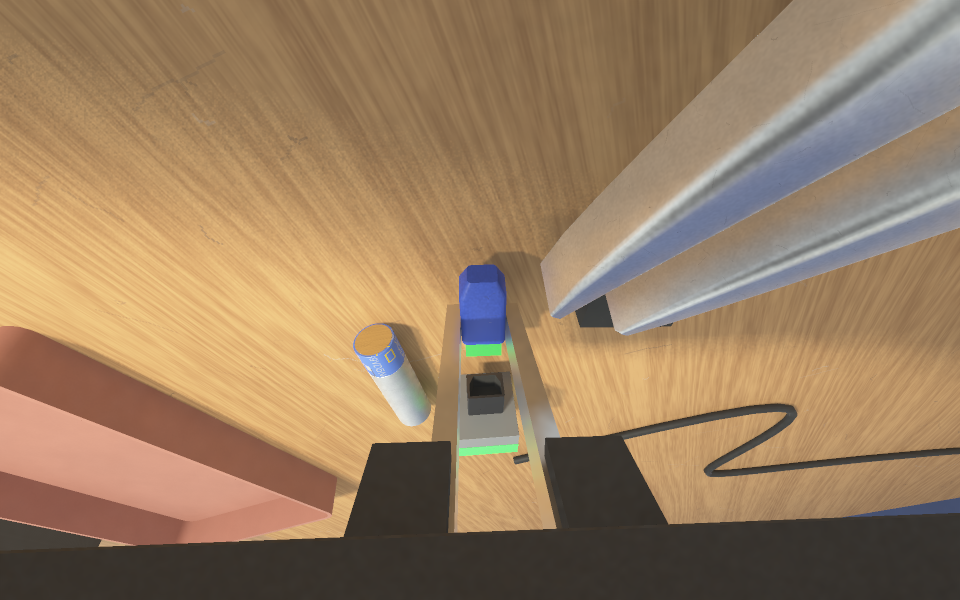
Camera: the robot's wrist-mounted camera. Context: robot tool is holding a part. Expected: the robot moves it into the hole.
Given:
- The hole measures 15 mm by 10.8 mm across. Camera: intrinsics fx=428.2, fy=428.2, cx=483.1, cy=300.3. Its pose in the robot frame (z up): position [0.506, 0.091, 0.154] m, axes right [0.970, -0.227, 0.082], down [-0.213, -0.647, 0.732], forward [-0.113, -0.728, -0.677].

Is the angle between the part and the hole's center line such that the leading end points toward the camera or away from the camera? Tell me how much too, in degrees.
toward, 1°

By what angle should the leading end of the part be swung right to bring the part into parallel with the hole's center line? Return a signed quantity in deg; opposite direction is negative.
-1

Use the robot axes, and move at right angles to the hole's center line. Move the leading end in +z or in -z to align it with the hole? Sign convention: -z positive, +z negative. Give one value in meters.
0.0013

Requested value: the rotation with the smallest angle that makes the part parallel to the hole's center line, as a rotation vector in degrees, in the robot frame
[1, 0, -1]

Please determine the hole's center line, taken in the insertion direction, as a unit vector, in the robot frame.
[-0.24, -0.97, 0.00]

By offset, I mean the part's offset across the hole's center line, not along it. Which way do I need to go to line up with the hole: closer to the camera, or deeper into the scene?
Deeper into the scene.

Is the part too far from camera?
No

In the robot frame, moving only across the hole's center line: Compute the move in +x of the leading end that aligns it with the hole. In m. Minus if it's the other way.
0.0012

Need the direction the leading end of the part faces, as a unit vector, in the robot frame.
[-0.22, -0.98, 0.02]

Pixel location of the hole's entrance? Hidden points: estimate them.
[485, 385]

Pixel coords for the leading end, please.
[483, 346]

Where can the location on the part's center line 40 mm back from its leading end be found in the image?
[482, 275]

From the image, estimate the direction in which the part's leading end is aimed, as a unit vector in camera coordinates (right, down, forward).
[0.01, 0.70, 0.72]

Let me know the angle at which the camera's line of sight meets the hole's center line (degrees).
32°

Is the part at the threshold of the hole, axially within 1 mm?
no

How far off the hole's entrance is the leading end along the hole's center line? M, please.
0.0324 m

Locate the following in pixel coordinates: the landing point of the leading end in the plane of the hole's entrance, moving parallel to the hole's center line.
[482, 387]

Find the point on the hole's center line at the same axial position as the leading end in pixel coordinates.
[486, 343]
